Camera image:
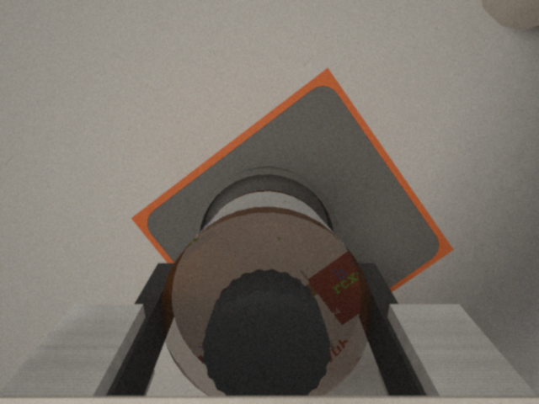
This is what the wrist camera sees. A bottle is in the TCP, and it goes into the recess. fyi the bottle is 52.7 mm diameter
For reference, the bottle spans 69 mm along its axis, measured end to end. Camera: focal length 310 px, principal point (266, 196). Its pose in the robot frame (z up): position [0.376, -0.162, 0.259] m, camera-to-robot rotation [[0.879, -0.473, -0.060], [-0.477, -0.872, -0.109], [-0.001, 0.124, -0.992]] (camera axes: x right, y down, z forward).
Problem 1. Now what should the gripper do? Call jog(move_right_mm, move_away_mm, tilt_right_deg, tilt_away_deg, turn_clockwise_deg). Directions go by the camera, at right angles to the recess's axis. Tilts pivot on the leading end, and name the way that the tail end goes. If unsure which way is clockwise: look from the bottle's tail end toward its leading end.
jog(0.1, -1.4, 0, 0, 0)
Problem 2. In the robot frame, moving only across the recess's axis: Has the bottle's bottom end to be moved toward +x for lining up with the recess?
yes
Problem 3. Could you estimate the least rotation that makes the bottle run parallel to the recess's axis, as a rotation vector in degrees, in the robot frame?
[0, 0, 0]
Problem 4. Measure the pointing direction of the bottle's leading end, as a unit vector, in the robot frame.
[0.00, 0.00, -1.00]
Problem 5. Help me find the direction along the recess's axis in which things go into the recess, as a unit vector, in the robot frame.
[0.00, 0.00, -1.00]
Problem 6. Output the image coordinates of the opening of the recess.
(266, 241)
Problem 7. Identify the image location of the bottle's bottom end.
(266, 251)
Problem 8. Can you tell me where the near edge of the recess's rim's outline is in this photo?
(266, 174)
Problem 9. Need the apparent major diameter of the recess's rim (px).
135
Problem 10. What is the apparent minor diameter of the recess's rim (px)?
131
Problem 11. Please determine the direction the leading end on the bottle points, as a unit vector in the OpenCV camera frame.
[0.00, -0.13, 0.99]
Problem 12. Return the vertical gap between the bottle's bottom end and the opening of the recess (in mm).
10
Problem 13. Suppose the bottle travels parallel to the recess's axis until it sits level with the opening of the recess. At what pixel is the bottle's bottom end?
(266, 244)
